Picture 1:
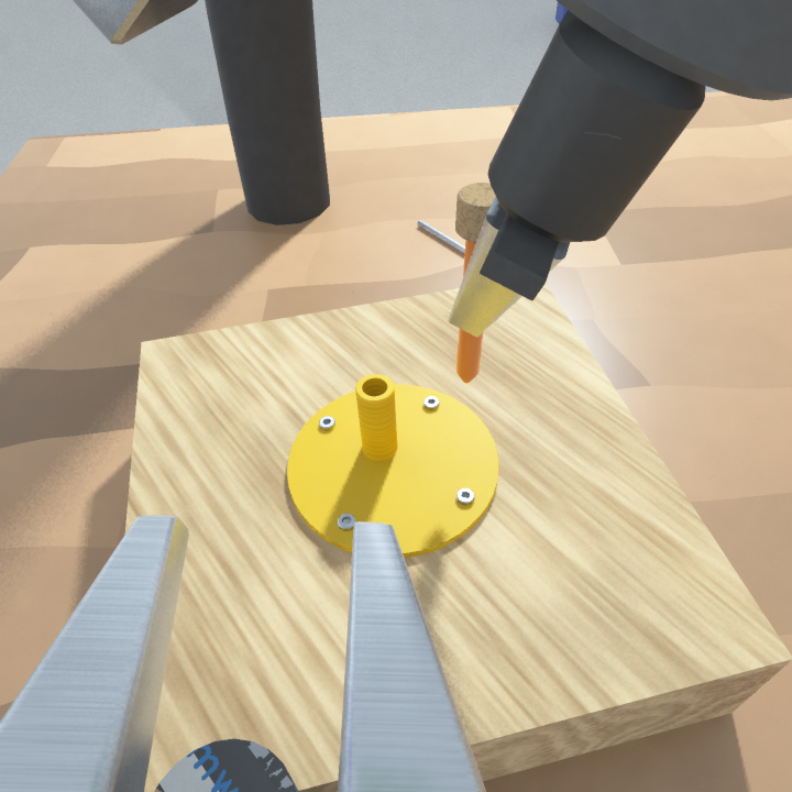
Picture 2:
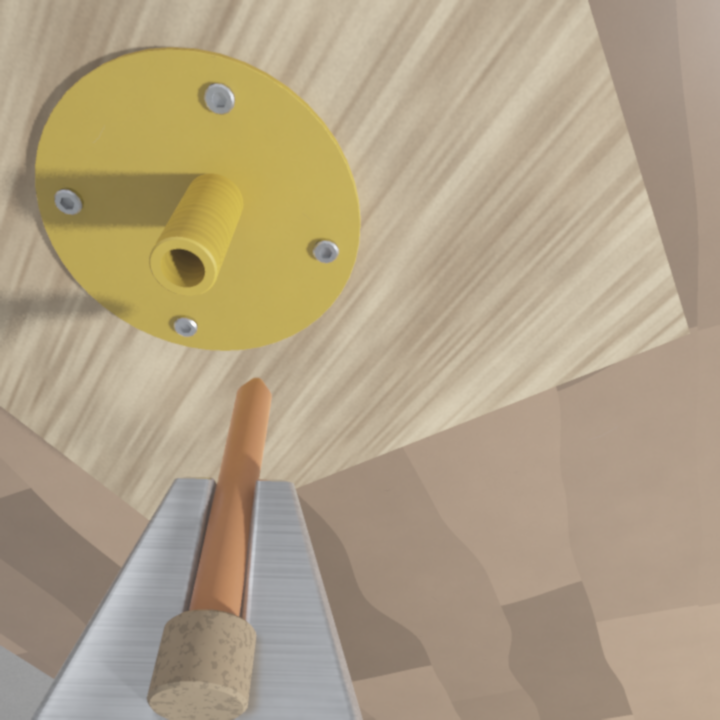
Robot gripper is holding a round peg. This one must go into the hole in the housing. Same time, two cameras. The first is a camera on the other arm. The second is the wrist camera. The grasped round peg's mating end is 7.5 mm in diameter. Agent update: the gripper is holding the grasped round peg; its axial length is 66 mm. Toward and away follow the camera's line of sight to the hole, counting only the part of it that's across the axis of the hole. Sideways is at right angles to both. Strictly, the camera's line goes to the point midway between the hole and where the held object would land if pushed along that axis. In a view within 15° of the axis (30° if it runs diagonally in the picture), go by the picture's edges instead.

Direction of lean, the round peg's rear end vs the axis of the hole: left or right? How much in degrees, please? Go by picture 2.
1° right

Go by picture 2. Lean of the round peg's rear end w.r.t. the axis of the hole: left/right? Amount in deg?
1° right

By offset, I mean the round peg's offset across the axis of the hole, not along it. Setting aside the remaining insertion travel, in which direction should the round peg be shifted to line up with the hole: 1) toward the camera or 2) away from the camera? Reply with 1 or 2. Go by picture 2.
1

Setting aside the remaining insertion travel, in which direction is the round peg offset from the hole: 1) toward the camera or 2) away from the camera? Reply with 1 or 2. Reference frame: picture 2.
2

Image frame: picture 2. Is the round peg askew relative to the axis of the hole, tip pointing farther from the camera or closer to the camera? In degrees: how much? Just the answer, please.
0°

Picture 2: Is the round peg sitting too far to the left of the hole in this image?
No
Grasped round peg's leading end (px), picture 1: [466, 380]
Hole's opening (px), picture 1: [374, 387]
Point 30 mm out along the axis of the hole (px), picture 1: [368, 316]
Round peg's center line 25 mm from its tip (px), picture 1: [472, 320]
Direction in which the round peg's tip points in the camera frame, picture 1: [0.02, 0.70, 0.72]
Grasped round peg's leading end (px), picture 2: [256, 382]
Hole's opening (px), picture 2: [182, 268]
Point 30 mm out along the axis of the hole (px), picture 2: [135, 367]
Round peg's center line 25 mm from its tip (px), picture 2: [240, 470]
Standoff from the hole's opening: 0 mm
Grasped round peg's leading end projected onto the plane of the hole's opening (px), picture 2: [256, 381]
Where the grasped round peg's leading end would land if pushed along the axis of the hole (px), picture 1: [466, 380]

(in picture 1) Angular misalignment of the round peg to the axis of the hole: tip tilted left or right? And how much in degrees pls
1° left

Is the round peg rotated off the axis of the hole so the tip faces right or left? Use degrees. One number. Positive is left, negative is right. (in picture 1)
1

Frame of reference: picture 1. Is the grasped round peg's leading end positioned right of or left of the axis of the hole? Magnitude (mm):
30 mm right

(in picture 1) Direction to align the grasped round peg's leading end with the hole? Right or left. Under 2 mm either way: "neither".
Left
